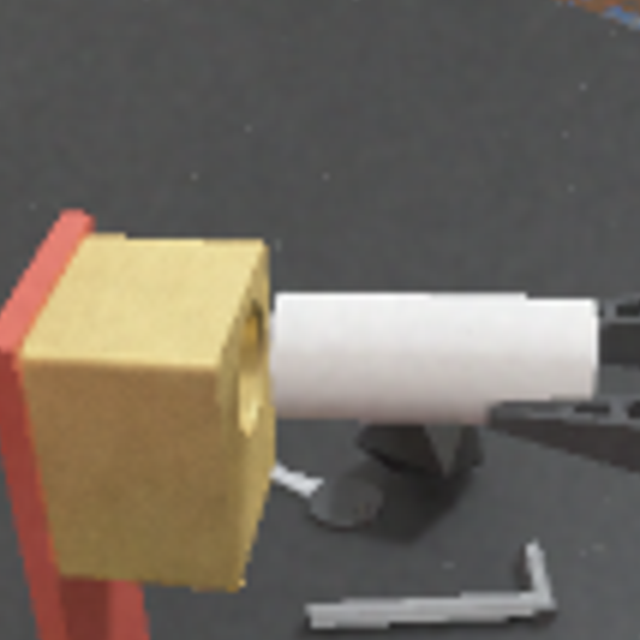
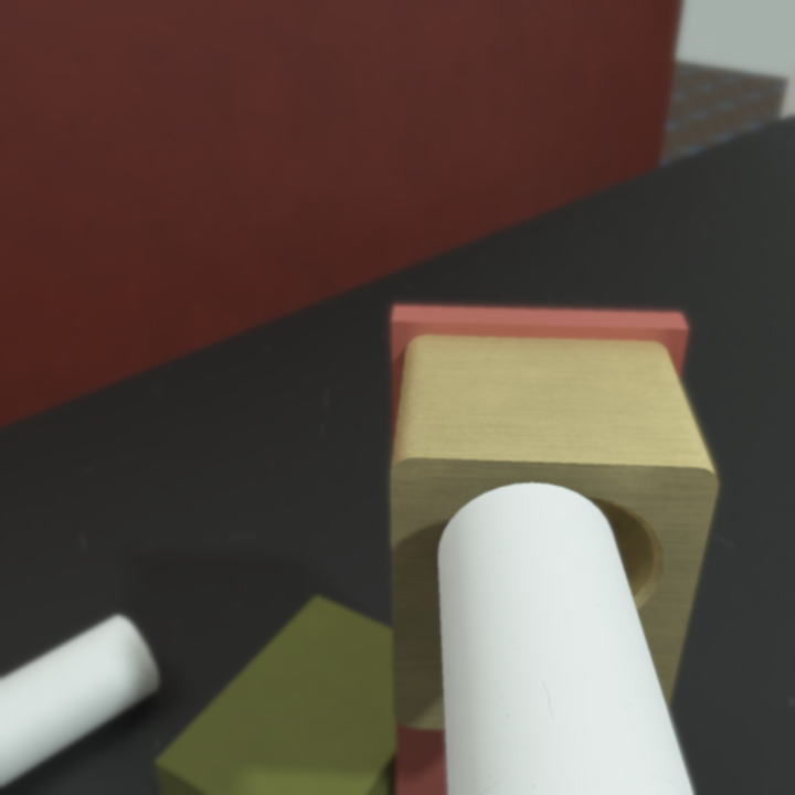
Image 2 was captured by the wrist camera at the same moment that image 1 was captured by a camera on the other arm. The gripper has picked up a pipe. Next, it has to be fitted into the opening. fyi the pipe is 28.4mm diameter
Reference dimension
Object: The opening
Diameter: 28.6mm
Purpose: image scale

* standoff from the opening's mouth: 8.7 mm
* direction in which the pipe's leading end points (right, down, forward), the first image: [-1.00, -0.04, 0.09]
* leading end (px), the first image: (279, 355)
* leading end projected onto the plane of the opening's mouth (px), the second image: (523, 520)
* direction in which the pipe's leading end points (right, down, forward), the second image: [0.00, -0.50, 0.87]
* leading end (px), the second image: (525, 555)
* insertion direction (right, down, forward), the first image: [-0.99, -0.10, 0.11]
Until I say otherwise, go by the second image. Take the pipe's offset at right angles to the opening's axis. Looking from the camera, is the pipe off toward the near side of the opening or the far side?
Near side
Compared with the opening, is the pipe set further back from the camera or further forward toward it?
Further forward
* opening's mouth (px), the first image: (251, 366)
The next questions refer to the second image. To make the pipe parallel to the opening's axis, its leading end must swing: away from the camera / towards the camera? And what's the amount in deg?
towards, 1°
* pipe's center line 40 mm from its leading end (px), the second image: (562, 766)
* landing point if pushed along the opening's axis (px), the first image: (241, 352)
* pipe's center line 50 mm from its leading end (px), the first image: (505, 360)
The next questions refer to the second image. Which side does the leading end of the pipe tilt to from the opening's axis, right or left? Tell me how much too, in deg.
left, 3°
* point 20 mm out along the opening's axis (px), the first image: (336, 372)
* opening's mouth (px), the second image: (571, 567)
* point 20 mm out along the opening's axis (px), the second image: (584, 654)
